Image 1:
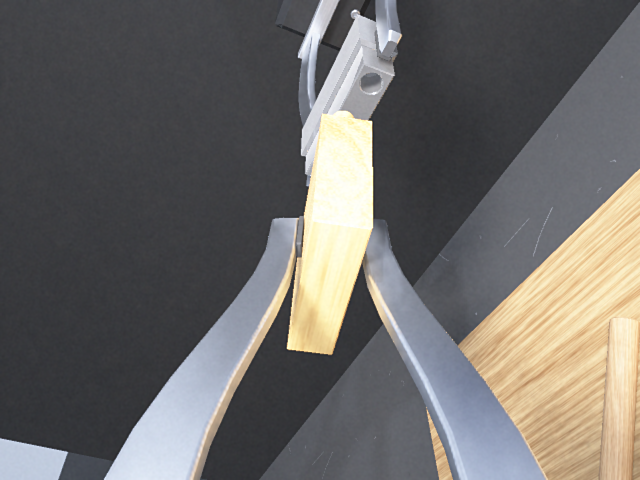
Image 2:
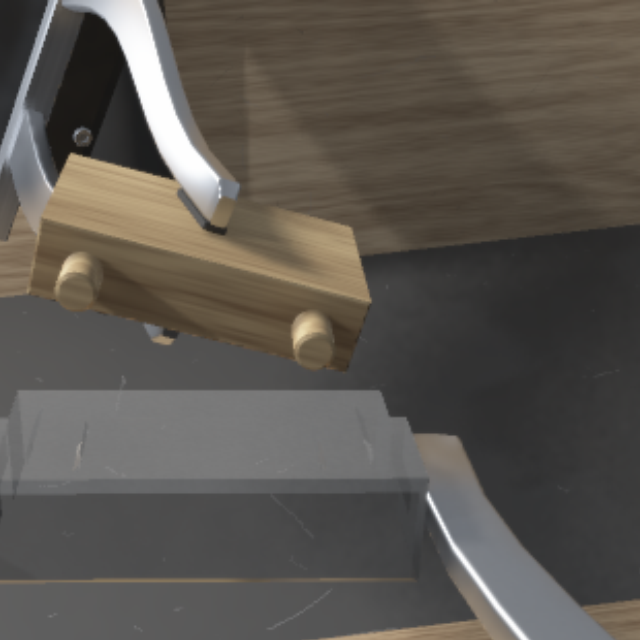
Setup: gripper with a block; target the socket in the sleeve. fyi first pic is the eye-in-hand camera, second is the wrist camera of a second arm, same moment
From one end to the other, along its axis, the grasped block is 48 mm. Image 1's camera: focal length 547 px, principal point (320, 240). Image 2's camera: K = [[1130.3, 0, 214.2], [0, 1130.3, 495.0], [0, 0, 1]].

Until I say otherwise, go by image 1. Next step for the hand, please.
Swing the block's tail end 3° right, pivoting on its leading end. Roll it 14° clockwise, as seen from its tail end. Shift the block 0.0050 m right and 0.0028 m farther from the camera. Then push it straight in.
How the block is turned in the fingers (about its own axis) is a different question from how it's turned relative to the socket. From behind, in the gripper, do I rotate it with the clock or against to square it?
against
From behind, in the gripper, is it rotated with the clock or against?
with
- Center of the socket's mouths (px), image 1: (346, 129)
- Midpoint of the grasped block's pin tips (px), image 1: (332, 169)
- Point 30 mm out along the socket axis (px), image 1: (349, 189)
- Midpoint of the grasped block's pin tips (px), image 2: (197, 323)
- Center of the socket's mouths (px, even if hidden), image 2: (199, 425)
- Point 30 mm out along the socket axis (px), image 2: (199, 344)
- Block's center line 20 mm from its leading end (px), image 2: (200, 276)
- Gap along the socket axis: 0.0240 m
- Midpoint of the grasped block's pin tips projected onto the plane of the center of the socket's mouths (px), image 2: (196, 386)
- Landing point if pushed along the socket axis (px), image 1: (331, 123)
